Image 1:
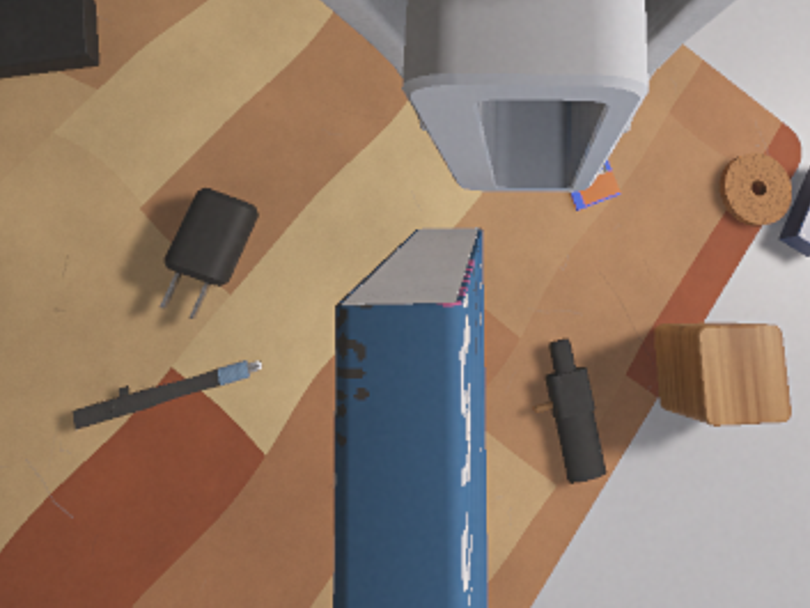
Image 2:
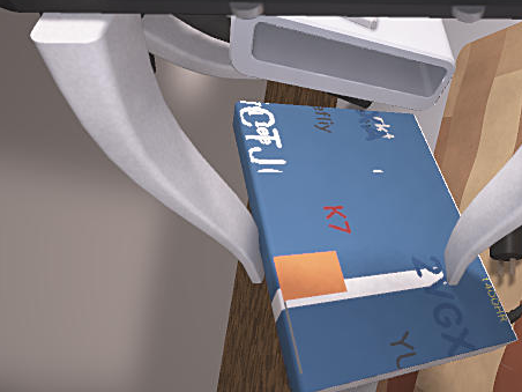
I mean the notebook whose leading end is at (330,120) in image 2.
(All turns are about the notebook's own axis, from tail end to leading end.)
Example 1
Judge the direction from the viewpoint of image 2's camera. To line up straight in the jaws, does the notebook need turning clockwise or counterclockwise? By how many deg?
counterclockwise, 20°

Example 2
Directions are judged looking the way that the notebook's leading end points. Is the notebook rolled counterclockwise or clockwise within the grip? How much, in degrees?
clockwise, 20°
